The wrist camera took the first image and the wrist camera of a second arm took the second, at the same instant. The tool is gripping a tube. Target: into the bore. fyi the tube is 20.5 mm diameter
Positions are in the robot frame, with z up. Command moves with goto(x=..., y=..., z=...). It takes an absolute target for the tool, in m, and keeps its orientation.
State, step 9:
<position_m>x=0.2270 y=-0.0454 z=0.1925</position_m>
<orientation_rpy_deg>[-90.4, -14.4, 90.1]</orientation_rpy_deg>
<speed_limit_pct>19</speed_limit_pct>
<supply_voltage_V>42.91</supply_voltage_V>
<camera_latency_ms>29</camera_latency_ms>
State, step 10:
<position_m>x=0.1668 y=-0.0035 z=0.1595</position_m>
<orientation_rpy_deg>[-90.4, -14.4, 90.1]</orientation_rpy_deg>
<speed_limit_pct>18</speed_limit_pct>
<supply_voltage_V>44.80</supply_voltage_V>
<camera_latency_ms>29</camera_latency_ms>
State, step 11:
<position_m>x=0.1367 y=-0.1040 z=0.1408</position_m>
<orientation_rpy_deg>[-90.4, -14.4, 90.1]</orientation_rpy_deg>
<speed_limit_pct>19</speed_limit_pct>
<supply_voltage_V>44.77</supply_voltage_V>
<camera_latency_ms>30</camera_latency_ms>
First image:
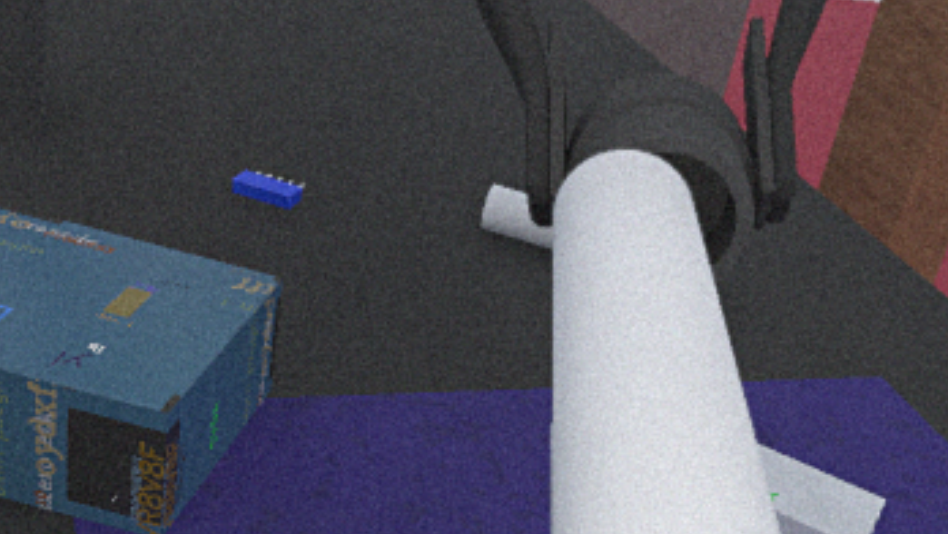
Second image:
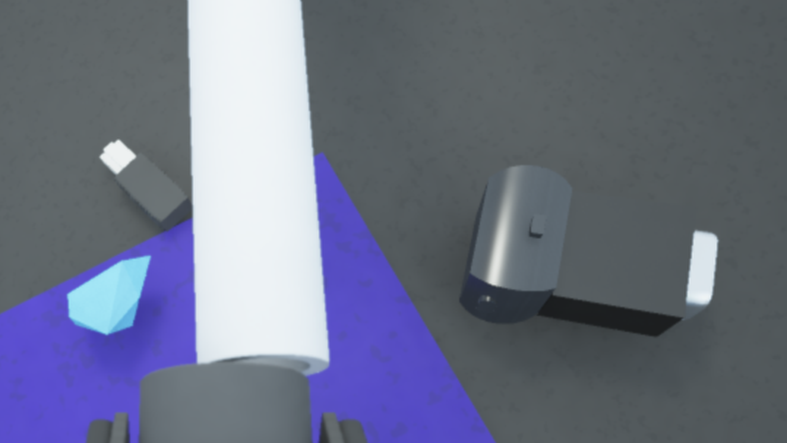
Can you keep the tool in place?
goto(x=0.1367, y=-0.1040, z=0.1408)
